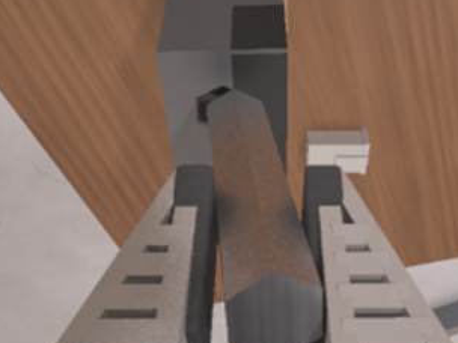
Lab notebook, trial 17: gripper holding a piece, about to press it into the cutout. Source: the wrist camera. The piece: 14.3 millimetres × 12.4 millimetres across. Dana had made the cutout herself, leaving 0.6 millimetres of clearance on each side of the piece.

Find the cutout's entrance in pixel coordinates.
[224, 110]

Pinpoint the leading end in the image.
[235, 118]

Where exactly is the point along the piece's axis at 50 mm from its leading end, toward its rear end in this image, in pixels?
[262, 253]

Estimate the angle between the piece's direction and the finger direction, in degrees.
27°

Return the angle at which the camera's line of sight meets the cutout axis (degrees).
45°

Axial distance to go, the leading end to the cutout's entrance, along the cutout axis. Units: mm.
13 mm

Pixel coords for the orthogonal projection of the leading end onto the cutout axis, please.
[222, 147]

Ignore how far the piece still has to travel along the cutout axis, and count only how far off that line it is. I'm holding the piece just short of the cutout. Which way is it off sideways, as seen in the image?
Right.

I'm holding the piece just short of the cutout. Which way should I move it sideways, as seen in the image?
Left.

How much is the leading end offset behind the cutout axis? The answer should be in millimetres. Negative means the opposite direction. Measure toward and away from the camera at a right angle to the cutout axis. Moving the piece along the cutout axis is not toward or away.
-10

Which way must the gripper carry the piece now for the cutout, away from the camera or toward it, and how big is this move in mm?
Away from the camera, 10 mm.

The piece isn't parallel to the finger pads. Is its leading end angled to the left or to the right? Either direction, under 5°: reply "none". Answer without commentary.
Left

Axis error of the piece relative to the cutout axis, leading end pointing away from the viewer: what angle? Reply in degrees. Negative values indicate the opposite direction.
22

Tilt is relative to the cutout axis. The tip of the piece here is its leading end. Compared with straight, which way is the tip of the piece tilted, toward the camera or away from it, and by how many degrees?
Away from the camera, 22°

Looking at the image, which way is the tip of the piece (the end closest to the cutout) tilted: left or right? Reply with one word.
left
